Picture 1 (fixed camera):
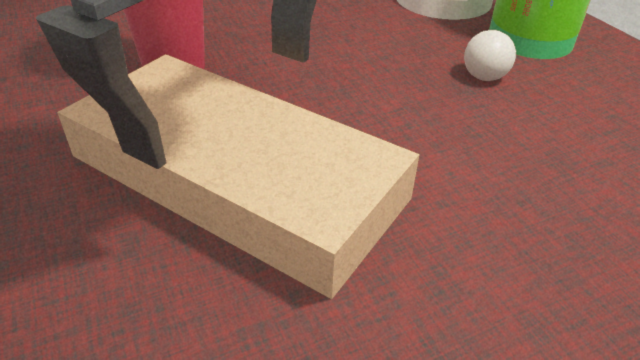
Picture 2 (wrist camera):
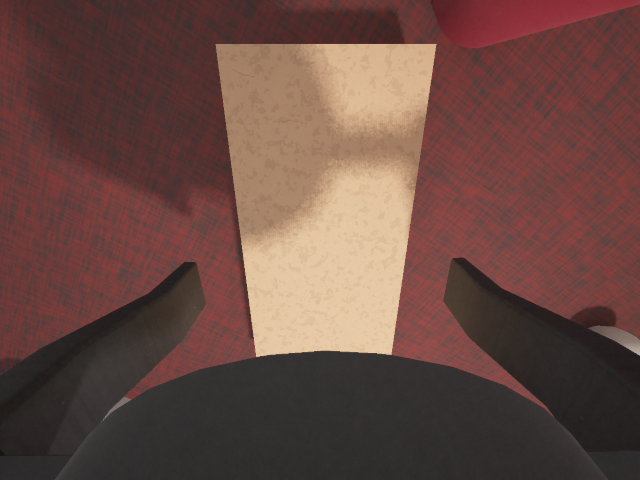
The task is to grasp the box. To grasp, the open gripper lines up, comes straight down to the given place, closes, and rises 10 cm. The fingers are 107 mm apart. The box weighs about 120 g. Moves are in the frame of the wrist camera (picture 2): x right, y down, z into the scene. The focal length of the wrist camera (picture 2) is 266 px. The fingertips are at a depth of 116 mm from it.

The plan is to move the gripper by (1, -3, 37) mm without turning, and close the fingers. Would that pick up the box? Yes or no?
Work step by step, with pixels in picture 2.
Open fingertips: (231, 268) and (417, 265)
Their height above the table: 17 mm
Way in: clear.
The fingers overlap it by 14 mm from their tips.
Width at the pads: 81 mm
Once gripped, the pads press on it head-on.
Weight: about 120 g
Center of mass: (323, 247), 12 mm horizontally from the middle of where it's gripped
The pads can hold that.
Answer: Yes
